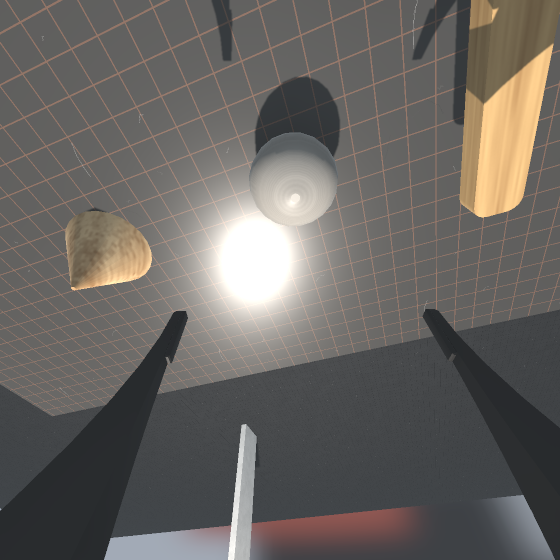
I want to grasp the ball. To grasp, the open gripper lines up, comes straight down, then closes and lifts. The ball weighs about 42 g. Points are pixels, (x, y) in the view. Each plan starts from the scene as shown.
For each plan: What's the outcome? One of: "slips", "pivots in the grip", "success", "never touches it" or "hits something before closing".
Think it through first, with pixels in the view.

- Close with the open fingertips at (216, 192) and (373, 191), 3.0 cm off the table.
Way in: clear.
The fingers overlap it by 2.1 cm from their tips.
Width at the pads: 4.9 cm
Once gripped, the pads press on it about 10° from head-on.
Weight: about 42 g
Center of mass: (293, 181), 0.4 cm horizontally from the middle of where it's gripped
The pads can hold that.
Answer: success

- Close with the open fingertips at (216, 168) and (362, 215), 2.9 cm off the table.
Way in: clear.
The fingers overlap it by 2.2 cm from their tips.
Width at the pads: 4.9 cm
Once gripped, the pads press on it about 15° from head-on.
Weight: about 42 g
Center of mass: (293, 181), 0.5 cm horizontally from the middle of where it's gripped
The pads can hold that.
Answer: success

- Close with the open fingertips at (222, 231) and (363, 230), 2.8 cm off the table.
Way in: clear.
Between the pads: nothing. They close 0.3 cm to the side of it.
Answer: never touches it
